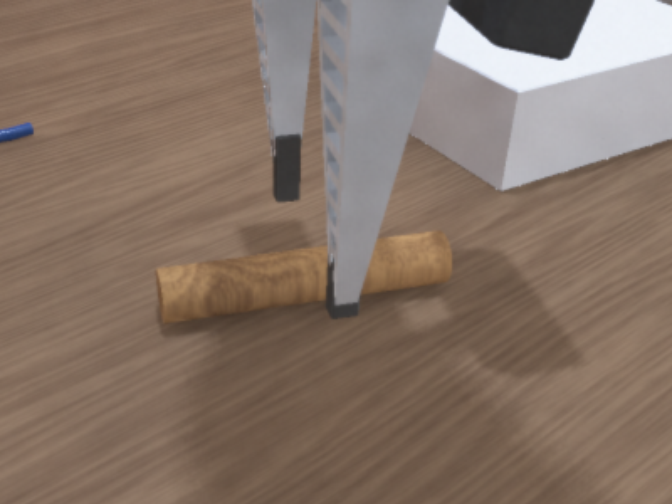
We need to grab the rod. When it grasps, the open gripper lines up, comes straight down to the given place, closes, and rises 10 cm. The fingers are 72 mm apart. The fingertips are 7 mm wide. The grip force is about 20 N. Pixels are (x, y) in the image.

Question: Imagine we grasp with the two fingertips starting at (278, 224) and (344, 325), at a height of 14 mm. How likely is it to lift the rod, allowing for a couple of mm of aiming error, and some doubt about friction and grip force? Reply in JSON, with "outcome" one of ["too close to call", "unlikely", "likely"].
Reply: {"outcome": "too close to call"}
